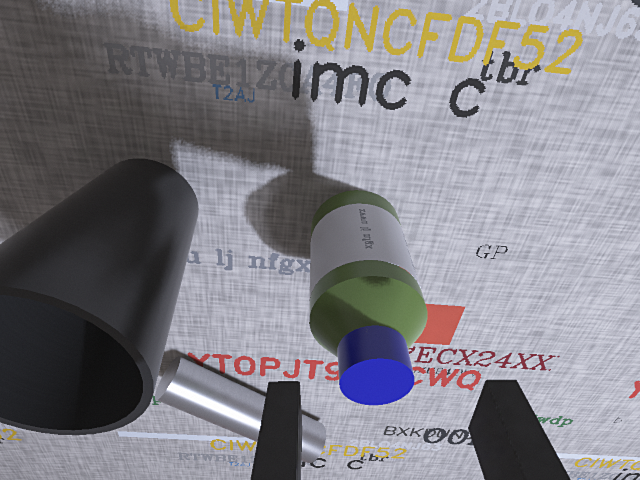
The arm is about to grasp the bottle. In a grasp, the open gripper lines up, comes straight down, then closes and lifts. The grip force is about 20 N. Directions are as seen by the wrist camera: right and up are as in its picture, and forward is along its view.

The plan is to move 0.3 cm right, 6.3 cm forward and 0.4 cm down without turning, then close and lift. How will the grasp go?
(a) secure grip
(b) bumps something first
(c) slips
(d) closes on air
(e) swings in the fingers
a
